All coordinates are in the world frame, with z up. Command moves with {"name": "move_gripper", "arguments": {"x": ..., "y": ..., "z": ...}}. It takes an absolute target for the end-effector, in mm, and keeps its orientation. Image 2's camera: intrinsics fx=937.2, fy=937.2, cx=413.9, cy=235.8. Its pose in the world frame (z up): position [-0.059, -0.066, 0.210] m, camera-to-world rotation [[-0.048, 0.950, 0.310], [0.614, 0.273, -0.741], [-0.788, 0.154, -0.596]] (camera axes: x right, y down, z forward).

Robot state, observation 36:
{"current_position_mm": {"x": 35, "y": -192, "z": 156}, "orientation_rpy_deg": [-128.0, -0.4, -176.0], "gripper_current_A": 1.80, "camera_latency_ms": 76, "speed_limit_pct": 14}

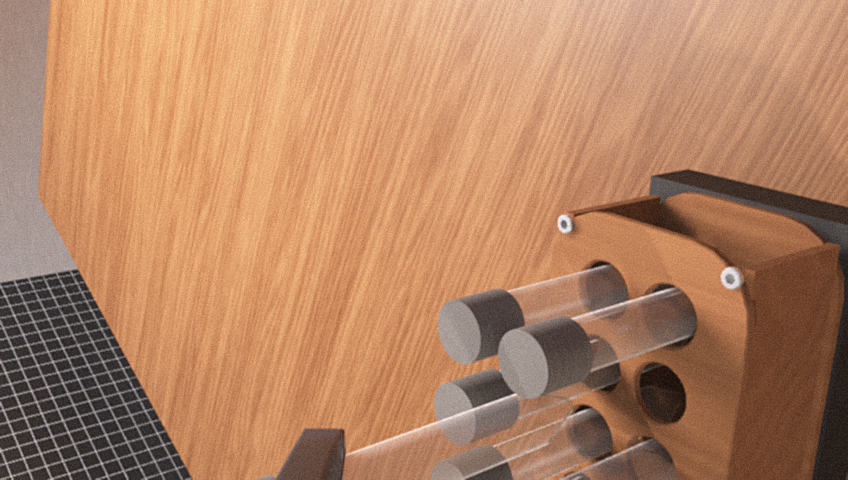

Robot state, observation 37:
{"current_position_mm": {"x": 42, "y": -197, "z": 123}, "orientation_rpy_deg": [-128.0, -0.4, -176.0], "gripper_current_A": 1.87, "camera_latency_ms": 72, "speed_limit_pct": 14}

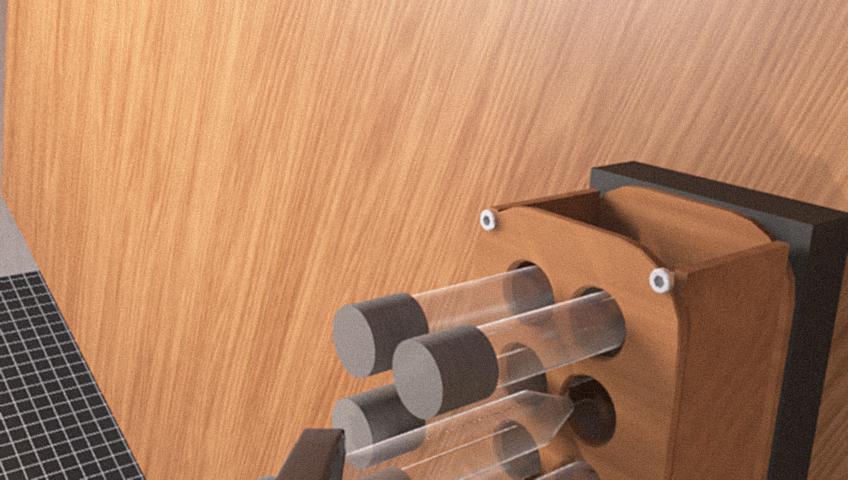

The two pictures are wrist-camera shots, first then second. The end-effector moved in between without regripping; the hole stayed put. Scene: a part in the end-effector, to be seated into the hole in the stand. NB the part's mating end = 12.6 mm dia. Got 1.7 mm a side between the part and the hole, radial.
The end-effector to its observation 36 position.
{"name": "move_gripper", "arguments": {"x": 35, "y": -192, "z": 156}}
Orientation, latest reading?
[-128.0, -0.4, -176.0]
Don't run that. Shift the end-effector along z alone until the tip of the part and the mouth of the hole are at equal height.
{"name": "move_gripper", "arguments": {"x": 42, "y": -197, "z": 122}}
